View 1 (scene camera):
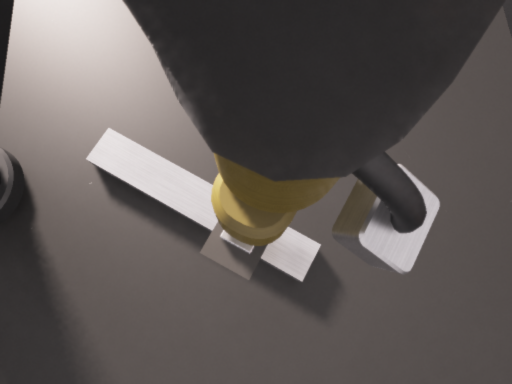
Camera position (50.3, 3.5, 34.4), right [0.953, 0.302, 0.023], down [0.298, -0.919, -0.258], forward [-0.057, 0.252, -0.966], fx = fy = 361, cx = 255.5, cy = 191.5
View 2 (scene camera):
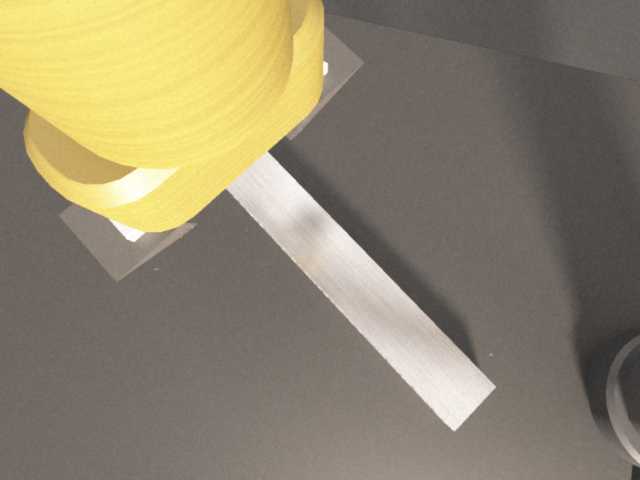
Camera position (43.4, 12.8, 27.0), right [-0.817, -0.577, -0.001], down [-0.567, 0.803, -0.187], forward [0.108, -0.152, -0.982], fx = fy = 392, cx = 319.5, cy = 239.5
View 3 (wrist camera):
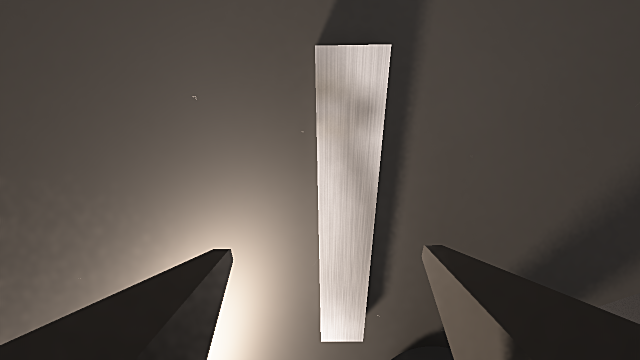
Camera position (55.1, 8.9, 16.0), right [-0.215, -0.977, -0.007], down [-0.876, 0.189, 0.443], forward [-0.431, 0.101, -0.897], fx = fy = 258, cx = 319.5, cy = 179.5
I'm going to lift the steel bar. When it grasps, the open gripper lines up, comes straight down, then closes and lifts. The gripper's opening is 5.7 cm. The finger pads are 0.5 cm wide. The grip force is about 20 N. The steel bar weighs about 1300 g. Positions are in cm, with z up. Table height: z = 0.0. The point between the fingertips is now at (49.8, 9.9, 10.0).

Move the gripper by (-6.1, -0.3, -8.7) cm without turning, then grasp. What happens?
It's held firmly, and lifts cleanly.

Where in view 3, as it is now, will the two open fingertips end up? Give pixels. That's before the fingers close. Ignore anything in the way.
(305, 232) and (386, 230)
